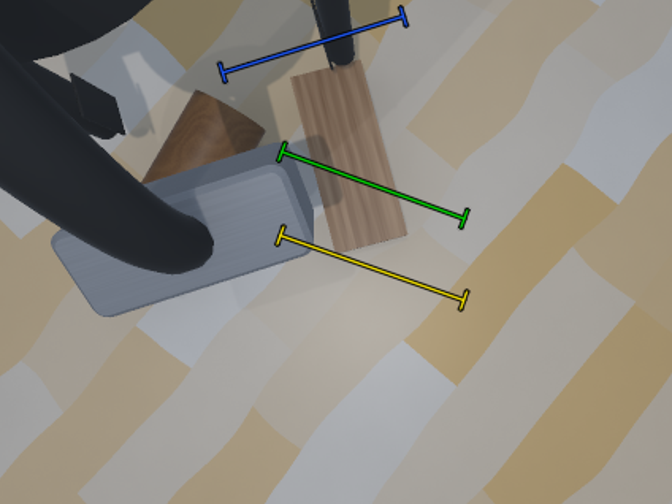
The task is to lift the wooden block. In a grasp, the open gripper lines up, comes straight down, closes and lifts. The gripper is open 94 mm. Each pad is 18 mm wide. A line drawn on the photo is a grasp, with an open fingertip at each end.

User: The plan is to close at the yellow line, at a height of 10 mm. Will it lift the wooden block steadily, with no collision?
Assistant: No.
